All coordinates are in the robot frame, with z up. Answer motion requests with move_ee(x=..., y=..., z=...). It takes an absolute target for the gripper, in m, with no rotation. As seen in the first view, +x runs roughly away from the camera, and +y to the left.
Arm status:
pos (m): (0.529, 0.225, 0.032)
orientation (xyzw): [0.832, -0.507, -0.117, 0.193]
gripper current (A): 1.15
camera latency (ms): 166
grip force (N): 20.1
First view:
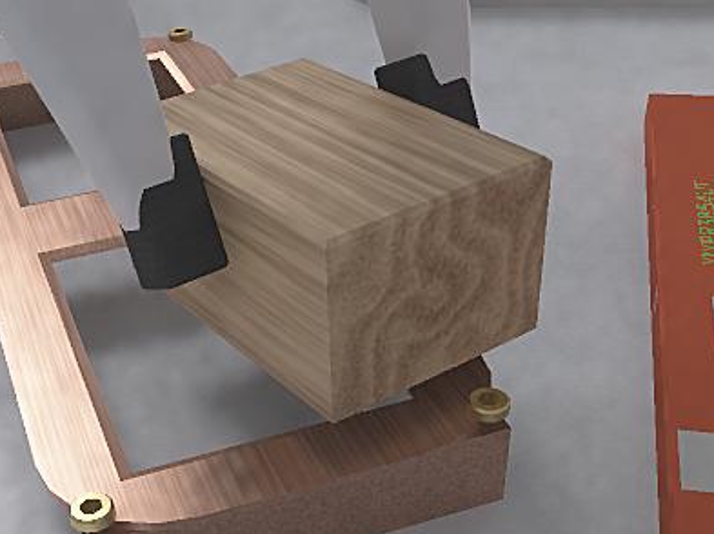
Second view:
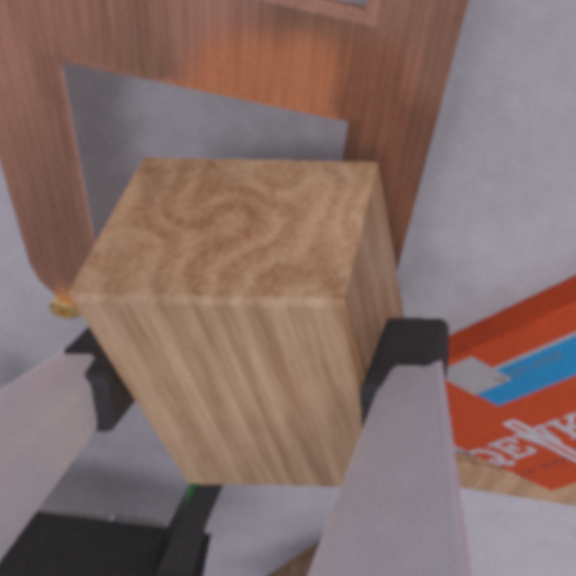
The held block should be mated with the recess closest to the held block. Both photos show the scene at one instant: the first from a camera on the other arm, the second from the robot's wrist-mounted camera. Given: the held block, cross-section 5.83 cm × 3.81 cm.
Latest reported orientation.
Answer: [0.832, -0.507, -0.117, 0.193]
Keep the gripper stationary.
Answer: move_ee(x=0.529, y=0.225, z=0.032)
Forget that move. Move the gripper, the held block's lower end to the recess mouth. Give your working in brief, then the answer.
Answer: Now at (0.529, 0.225, 0.032)
Move by (0.003, 0.018, -0.003)
x: 0.529 + 0.003 = 0.532
y: 0.225 + 0.018 = 0.243
z: 0.032 - 0.003 = 0.029
So: move_ee(x=0.532, y=0.243, z=0.029)
